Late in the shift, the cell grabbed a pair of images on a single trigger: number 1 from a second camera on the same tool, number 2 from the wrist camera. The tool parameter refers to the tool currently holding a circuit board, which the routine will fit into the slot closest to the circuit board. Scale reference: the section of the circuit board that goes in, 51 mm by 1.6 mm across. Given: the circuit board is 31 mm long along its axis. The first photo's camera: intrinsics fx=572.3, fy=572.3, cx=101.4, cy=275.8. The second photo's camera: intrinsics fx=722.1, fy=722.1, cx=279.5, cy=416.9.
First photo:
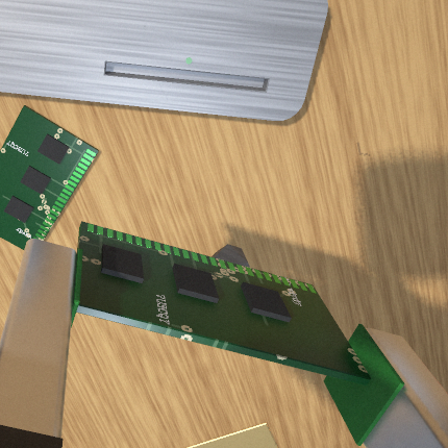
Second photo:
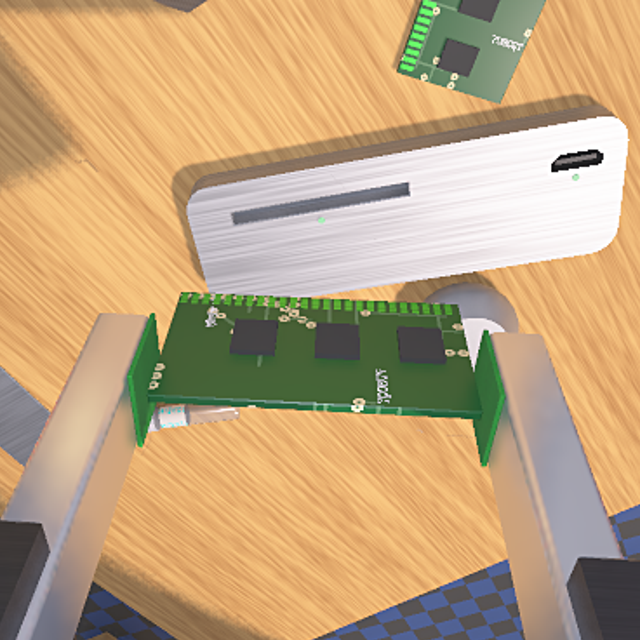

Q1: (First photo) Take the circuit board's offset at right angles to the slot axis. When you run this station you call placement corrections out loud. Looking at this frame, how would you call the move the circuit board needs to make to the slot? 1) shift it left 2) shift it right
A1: 2

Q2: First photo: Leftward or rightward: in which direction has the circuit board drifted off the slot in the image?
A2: Leftward

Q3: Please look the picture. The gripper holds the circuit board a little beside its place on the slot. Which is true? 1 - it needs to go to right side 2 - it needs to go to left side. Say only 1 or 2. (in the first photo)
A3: 1

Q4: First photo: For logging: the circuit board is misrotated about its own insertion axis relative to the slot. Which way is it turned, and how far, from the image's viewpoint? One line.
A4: clockwise 11 degrees

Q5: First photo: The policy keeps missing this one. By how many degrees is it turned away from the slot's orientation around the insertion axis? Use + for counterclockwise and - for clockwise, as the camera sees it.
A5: -11°

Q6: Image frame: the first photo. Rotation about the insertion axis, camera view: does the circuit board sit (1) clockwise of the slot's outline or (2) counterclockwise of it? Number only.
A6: 1

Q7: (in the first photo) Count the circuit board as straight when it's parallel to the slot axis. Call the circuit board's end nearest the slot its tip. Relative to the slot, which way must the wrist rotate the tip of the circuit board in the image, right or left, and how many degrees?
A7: Right, 3 degrees

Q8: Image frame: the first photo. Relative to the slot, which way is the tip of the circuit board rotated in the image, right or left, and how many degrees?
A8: Left, 3 degrees

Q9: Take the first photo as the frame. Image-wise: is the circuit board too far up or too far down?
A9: Too far down

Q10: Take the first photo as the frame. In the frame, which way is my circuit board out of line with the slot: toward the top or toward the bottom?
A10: bottom
